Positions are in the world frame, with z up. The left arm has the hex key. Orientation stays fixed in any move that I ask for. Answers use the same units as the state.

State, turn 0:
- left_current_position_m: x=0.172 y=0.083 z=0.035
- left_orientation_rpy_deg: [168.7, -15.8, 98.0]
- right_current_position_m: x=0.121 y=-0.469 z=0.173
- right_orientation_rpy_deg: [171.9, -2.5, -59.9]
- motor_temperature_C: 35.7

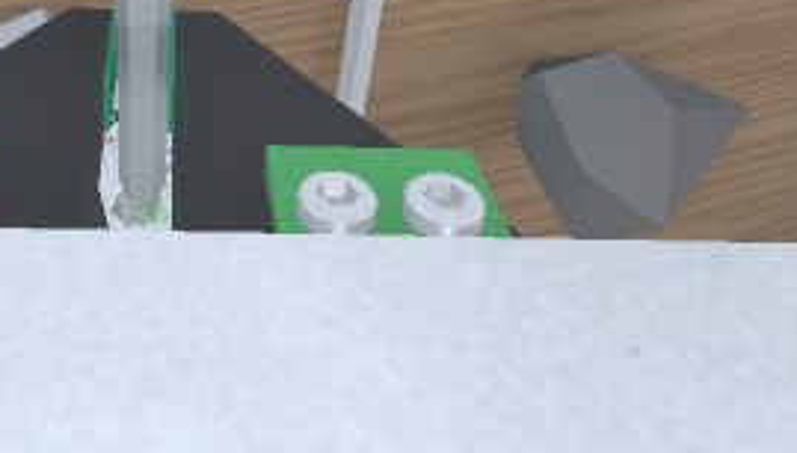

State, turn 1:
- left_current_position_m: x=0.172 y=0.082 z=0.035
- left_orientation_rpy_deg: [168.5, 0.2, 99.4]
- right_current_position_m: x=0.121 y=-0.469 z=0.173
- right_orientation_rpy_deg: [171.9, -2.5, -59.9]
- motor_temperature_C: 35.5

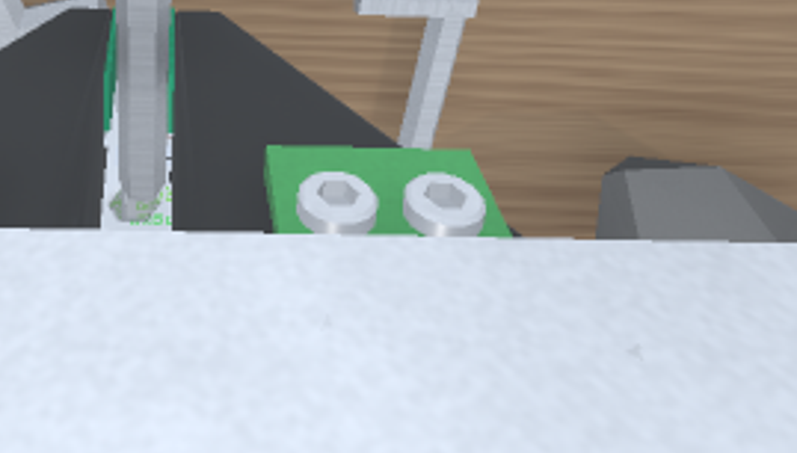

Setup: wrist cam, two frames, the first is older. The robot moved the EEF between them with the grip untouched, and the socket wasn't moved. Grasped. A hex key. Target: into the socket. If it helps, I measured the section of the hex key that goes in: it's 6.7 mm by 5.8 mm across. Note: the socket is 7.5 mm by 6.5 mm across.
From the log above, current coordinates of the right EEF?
x=0.121 y=-0.469 z=0.173
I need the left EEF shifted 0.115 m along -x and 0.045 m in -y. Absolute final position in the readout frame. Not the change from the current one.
x=0.057 y=0.037 z=0.035
